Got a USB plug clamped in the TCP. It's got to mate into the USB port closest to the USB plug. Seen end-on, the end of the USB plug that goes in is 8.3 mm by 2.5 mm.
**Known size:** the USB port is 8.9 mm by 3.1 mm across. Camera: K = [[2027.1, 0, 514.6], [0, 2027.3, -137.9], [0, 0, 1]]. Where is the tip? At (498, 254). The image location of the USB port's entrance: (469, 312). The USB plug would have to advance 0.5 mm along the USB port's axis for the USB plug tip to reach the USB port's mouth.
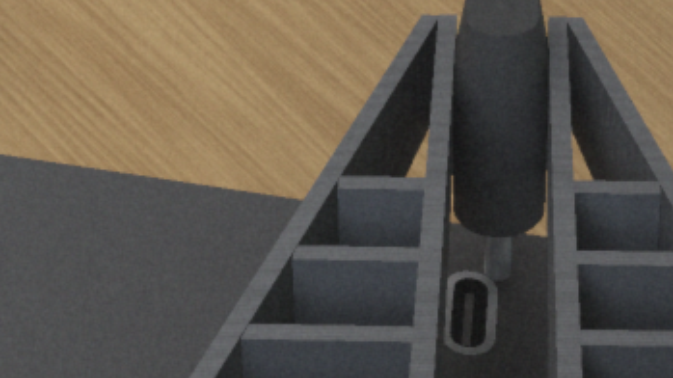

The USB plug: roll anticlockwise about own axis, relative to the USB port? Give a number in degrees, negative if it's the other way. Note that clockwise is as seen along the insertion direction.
1.5
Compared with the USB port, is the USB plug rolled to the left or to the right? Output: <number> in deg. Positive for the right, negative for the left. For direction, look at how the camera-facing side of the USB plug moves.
1.5
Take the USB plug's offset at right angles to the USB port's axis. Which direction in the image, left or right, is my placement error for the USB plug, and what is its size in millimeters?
Right, 1.5 mm
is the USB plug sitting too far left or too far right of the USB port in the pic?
too far right
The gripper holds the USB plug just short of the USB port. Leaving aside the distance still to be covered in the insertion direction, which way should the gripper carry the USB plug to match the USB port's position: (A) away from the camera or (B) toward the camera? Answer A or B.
B
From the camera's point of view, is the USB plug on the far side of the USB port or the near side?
The far side
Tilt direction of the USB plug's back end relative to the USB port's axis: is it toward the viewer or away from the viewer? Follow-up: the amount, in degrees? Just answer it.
2.4° away
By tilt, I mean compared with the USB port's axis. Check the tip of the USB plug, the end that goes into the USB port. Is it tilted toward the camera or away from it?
Toward the camera
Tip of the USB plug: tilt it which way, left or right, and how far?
8.6° to the left
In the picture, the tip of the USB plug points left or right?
right
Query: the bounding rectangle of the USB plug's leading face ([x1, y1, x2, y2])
[483, 227, 511, 282]
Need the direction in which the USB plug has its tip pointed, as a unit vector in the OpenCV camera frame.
[-0.02, 0.90, 0.44]
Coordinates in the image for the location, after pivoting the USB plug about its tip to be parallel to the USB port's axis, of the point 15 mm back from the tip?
(524, 124)
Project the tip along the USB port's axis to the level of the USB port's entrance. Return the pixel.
(497, 258)
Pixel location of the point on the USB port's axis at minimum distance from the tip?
(470, 308)
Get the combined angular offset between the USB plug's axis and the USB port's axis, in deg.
8.9
